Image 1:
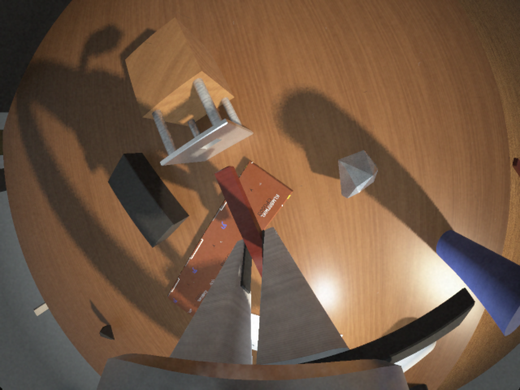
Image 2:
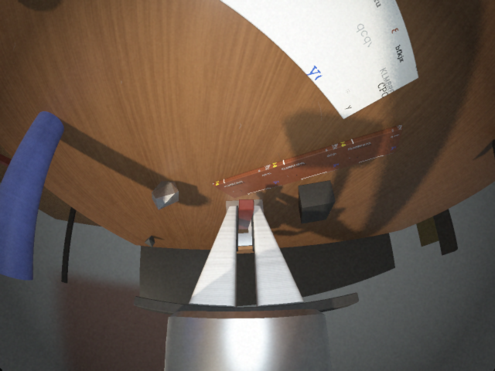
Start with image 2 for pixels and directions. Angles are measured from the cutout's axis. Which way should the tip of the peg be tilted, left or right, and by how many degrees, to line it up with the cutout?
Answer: Right, 2 degrees
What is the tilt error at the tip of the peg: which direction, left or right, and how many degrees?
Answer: Left, 2°
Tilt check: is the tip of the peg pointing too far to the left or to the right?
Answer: left
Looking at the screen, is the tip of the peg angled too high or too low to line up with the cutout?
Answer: Too high
